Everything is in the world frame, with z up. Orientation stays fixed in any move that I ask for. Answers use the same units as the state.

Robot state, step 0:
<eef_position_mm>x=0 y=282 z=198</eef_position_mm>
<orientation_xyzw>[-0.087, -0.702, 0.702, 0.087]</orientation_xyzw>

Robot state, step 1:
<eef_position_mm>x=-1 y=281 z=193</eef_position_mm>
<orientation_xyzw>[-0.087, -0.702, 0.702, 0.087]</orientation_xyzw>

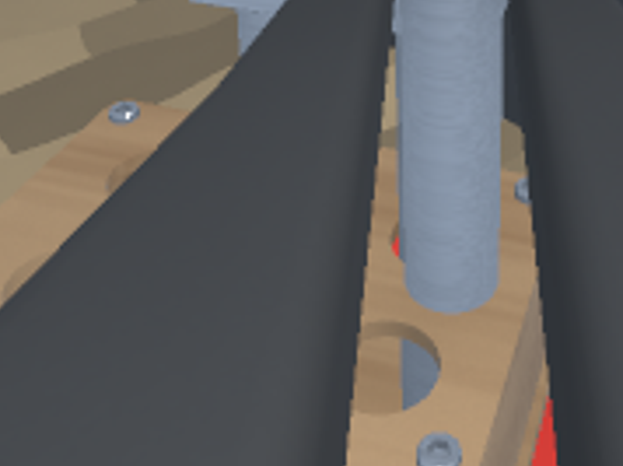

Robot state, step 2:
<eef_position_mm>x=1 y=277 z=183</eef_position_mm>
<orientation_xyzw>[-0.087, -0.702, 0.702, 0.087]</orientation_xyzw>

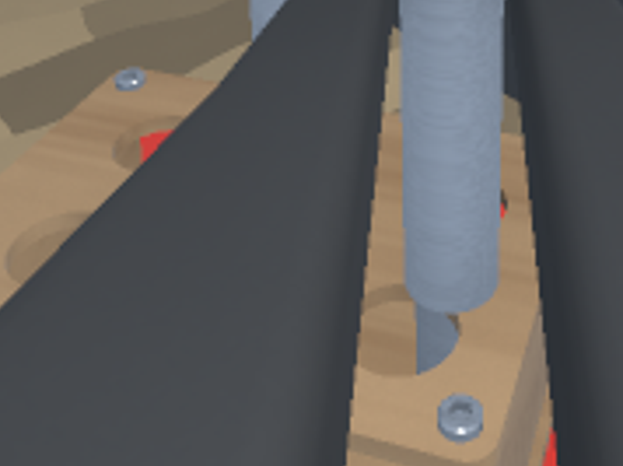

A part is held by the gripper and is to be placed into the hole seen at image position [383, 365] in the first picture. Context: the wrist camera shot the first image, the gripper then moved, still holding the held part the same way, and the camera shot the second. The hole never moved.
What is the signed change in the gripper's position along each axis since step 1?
x=2 y=-4 z=-10

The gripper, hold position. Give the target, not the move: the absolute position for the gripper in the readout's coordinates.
x=1 y=277 z=183
